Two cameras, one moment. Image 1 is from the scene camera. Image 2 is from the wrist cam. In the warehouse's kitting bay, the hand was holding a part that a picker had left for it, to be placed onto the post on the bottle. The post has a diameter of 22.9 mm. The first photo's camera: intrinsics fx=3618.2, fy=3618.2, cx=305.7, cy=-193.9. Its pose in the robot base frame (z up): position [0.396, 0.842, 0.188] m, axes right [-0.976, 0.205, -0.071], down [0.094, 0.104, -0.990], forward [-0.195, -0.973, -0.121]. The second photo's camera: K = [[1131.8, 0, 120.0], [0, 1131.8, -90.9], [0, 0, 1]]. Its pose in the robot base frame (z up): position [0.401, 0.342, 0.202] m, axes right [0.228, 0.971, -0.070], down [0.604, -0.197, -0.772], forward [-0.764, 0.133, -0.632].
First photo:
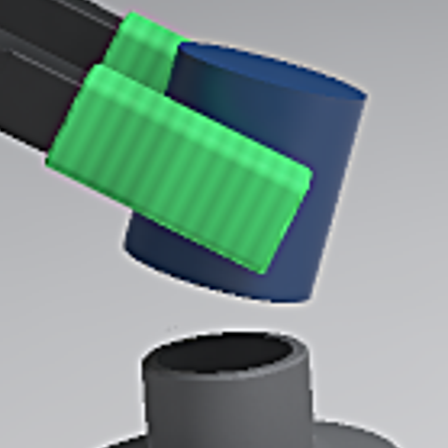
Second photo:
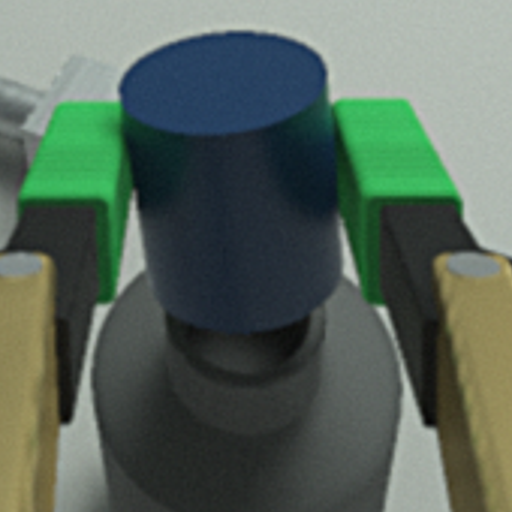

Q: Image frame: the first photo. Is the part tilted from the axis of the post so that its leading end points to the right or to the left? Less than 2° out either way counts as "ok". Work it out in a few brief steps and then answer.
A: Leading end at (216, 272)
20 mm back along its center line: (255, 131)
If it were straight, that would be at (205, 127)
The difference has a component of 49.9 px to the right
At about 7.41 px/mm, that's 49.9 / 7.41 = 6.7 mm
Its top leans asin(6.7 / 20) = 20° that way, so its leading end points to the left
Answer: Left
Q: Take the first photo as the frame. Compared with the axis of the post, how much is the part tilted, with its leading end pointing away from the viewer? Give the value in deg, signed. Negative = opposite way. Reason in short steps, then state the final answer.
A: If it were straight, the part would be seen about 76° from end-on
It's seen about 80° from end-on
Its top leans 80 - 76 = 4° away from the viewer, so its leading end points toward the viewer
Answer: -4
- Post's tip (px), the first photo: (224, 353)
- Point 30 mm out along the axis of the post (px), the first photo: (208, 137)
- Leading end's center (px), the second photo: (244, 265)
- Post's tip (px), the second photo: (244, 309)
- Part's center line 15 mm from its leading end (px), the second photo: (232, 169)
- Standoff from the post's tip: 11.3 mm
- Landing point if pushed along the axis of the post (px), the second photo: (244, 311)
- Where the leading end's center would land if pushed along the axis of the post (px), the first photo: (222, 353)
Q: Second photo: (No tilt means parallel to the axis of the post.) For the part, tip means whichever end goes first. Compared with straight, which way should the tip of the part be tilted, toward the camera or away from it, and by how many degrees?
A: Away from the camera, 19°
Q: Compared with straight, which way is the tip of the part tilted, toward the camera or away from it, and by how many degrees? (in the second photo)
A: Toward the camera, 19°
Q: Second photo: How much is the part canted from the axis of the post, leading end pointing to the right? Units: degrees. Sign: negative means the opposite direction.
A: 6
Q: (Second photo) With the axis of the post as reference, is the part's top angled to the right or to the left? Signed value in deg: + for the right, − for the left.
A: -6
